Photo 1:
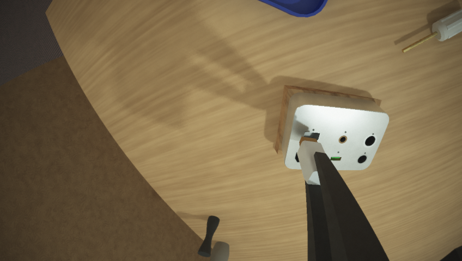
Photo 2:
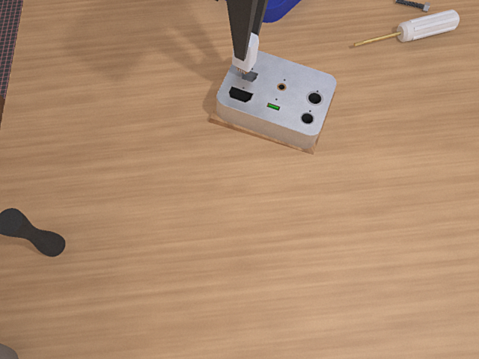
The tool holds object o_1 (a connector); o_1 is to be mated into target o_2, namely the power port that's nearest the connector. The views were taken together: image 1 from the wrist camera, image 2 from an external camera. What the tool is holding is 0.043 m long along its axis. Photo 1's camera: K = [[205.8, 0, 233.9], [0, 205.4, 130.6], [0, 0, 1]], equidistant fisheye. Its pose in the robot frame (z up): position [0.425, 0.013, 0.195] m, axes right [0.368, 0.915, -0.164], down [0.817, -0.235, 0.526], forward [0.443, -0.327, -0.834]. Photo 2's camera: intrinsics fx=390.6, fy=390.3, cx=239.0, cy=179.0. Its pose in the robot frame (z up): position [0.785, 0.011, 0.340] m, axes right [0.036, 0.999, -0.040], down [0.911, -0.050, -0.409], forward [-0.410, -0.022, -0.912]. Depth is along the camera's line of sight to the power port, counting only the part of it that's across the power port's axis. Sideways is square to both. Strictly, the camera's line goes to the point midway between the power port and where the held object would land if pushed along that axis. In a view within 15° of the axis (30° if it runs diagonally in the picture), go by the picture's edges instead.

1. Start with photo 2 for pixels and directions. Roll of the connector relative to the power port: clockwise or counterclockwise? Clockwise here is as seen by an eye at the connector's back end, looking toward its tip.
clockwise
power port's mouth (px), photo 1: (311,137)
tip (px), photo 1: (306,142)
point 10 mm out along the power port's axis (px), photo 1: (313,143)
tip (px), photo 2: (243,67)
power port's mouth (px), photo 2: (249,75)
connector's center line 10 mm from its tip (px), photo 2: (244,61)
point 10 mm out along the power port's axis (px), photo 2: (249,69)
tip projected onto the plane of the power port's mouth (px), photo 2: (242,73)
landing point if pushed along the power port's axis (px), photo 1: (304,137)
